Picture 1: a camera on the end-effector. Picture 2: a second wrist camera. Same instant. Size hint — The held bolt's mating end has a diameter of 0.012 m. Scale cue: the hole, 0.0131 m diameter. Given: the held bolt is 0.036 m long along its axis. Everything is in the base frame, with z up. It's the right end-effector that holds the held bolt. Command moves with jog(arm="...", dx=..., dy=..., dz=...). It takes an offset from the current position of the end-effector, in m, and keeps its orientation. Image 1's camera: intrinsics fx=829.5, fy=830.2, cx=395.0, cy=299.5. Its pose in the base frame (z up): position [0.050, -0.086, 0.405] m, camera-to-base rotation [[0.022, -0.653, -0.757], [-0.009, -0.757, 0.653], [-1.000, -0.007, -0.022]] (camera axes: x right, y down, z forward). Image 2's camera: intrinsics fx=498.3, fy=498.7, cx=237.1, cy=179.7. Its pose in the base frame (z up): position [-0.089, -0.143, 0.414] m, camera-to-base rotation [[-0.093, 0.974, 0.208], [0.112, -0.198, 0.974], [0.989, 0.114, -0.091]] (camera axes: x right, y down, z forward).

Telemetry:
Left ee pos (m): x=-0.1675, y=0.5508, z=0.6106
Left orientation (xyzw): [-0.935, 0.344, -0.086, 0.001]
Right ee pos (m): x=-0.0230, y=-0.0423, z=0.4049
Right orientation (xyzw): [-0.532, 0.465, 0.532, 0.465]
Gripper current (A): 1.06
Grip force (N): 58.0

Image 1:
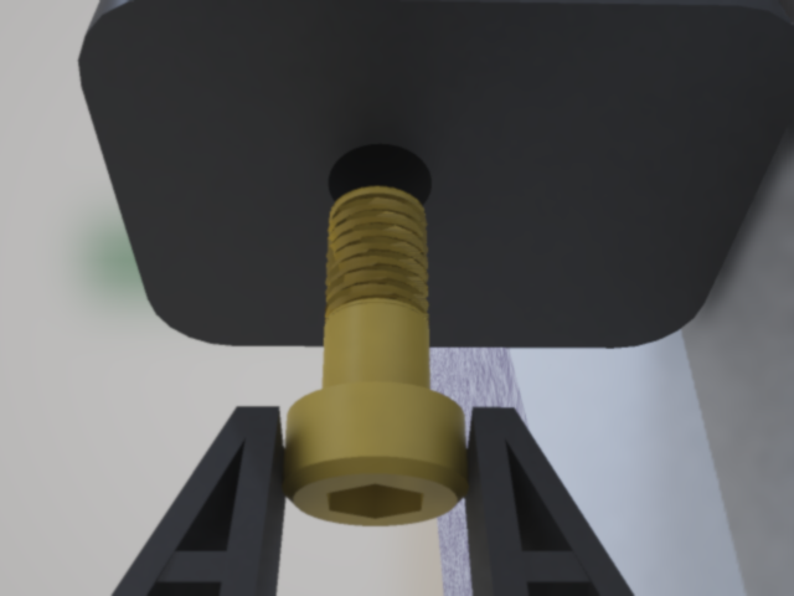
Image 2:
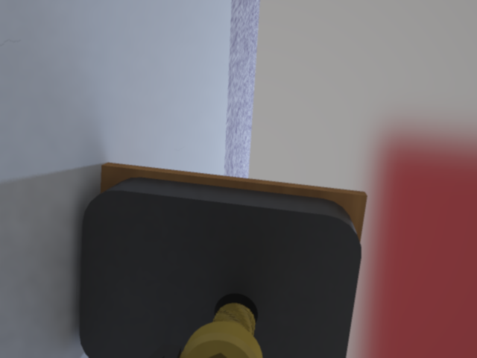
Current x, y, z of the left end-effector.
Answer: x=-0.1675, y=0.5508, z=0.6106

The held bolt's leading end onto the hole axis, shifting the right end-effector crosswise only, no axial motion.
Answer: jog(arm="right", dx=0.0000, dy=0.0000, dz=-0.0003)

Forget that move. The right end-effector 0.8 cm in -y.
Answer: jog(arm="right", dx=0.0000, dy=-0.0080, dz=0.0000)
